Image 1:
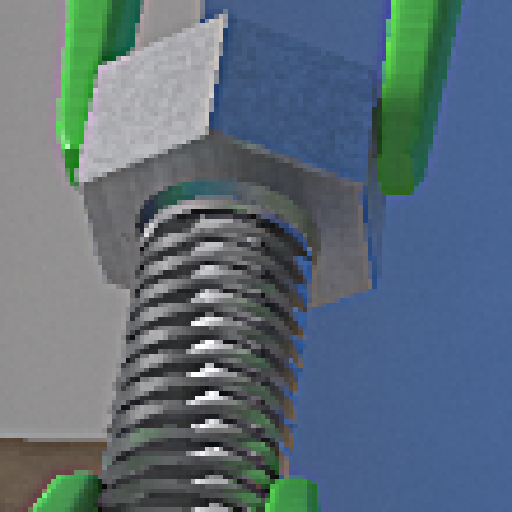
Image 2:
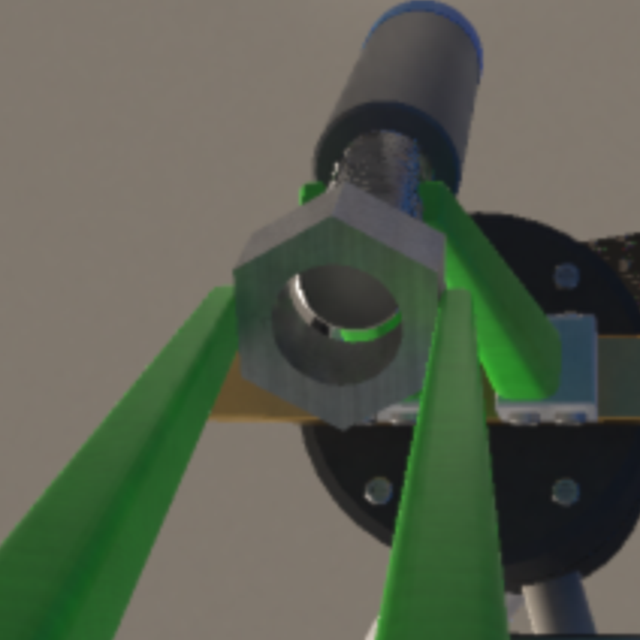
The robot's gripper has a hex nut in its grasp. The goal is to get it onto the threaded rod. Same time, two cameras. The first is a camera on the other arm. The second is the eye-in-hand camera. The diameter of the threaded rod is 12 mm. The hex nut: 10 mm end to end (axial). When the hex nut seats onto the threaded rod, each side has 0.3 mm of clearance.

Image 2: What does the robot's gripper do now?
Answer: It's lined up and straight, so slide it straight on.
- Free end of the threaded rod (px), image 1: (227, 246)
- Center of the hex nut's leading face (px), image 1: (228, 237)
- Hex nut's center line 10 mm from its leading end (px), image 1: (245, 123)
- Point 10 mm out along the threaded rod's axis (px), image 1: (245, 131)
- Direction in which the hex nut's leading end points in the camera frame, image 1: [-0.06, 0.79, -0.61]
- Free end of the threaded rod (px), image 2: (351, 280)
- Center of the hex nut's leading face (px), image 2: (350, 285)
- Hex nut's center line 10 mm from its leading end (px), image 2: (337, 325)
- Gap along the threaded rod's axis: 0.6 mm
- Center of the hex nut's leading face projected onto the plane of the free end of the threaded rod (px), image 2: (351, 282)
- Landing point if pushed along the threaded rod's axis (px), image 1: (227, 244)
